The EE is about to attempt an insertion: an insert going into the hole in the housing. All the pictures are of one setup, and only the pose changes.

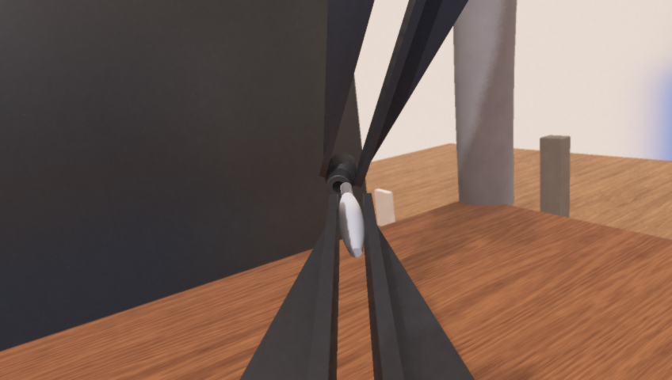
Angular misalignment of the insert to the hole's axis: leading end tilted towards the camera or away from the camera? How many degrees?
towards, 6°
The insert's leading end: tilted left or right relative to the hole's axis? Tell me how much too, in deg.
left, 9°
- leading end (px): [345, 186]

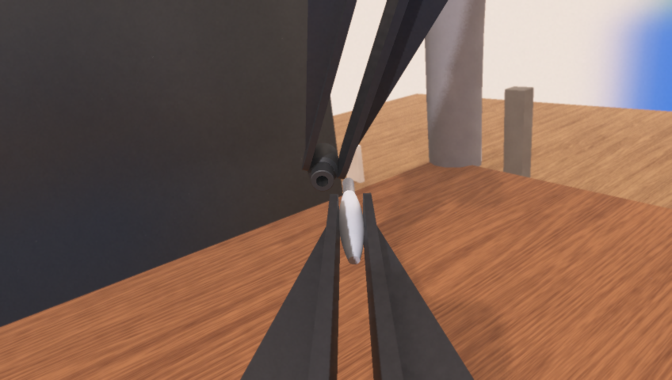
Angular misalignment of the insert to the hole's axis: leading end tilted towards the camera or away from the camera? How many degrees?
towards, 8°
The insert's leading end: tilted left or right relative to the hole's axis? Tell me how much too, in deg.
left, 1°
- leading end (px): [348, 182]

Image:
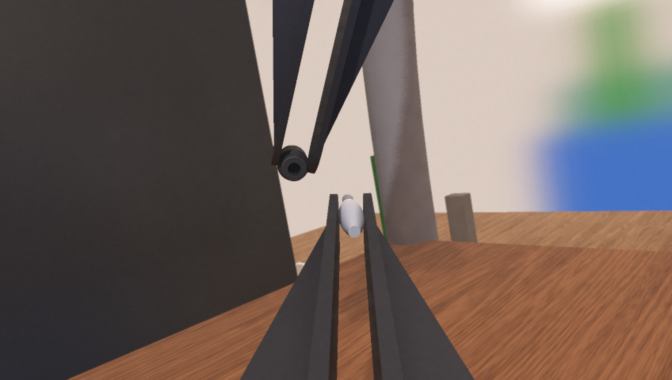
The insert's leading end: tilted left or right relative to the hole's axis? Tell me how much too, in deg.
right, 6°
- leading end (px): [347, 199]

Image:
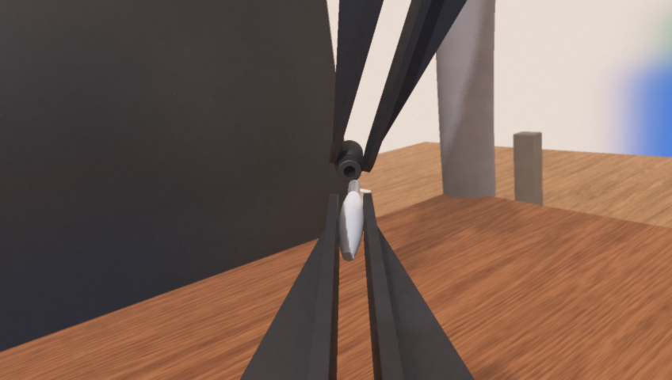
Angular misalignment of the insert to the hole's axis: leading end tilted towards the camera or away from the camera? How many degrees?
towards, 11°
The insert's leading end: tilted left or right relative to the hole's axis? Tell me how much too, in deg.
right, 4°
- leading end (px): [354, 184]

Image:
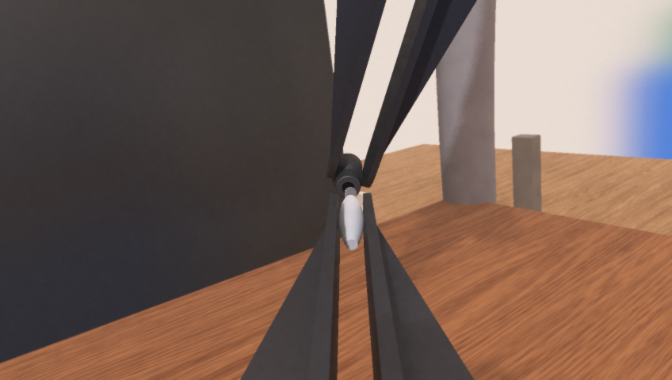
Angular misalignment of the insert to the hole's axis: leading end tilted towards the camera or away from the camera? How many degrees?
0°
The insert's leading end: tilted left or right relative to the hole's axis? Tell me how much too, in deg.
0°
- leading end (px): [350, 191]

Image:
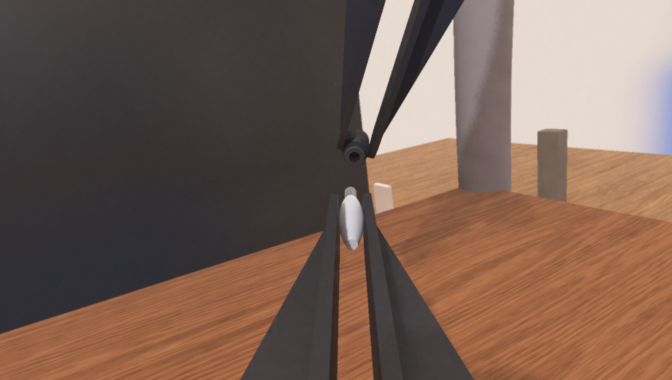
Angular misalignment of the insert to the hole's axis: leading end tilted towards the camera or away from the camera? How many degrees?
away, 1°
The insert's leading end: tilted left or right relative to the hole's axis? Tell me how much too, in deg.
left, 3°
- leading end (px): [350, 191]
